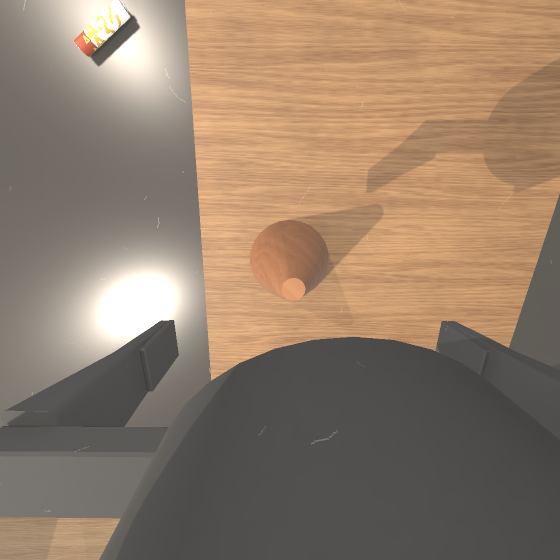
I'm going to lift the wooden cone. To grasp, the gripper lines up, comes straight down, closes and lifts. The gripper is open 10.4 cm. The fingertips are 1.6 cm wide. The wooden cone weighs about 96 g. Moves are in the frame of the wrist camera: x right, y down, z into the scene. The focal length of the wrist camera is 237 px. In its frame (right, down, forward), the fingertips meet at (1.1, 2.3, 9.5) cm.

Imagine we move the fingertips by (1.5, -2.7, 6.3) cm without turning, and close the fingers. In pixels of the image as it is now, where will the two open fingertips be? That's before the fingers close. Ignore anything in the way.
(240, 273) and (396, 273)

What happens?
It's held firmly, and lifts cleanly.
